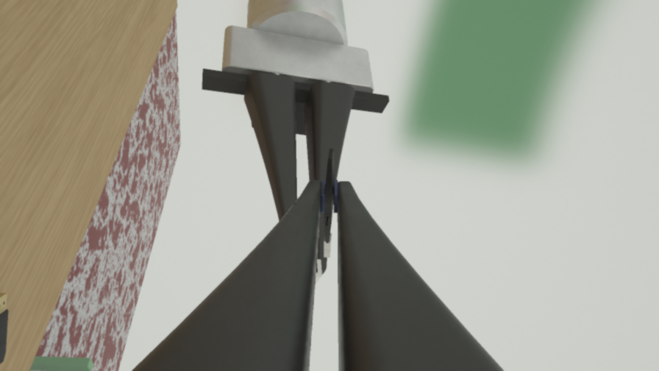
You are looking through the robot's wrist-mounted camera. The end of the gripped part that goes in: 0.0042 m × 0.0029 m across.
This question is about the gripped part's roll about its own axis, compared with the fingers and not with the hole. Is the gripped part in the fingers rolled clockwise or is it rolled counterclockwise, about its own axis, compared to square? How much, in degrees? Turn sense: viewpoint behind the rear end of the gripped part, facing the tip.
Can't tell exactly from this view: probably between 17° clockwise and 13° counterclockwise. I'd look again from closer, or from another side.
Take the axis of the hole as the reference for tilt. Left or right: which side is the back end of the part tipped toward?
Left
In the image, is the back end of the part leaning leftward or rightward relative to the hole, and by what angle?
Leftward, 15°
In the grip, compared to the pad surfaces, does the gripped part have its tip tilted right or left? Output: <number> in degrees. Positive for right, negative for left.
0
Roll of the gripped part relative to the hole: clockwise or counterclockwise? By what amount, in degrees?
Can't tell exactly from this view: somewhere between 16° clockwise and 14° counterclockwise. I'd look again from closer, or from another side.
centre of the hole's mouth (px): [313, 267]
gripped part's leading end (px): [327, 253]
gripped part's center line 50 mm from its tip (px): [329, 198]
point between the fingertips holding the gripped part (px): [329, 187]
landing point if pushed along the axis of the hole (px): [316, 269]
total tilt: 15°
